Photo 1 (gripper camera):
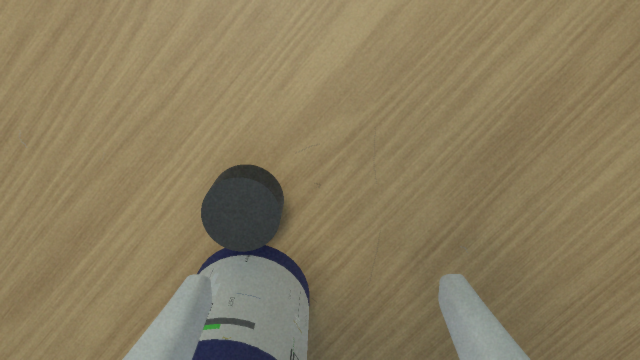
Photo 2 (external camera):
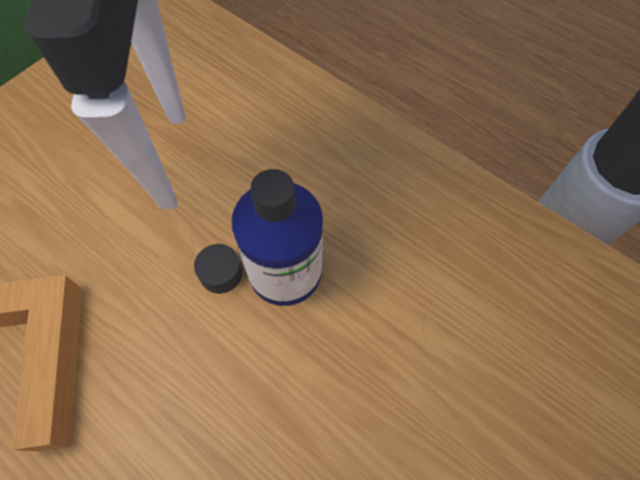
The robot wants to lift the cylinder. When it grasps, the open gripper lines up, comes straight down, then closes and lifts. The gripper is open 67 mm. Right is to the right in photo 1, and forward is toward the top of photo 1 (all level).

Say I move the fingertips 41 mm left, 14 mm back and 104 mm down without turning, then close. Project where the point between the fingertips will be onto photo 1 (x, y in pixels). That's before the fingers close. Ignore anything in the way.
[242, 207]

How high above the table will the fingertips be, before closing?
13 mm

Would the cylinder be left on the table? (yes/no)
no
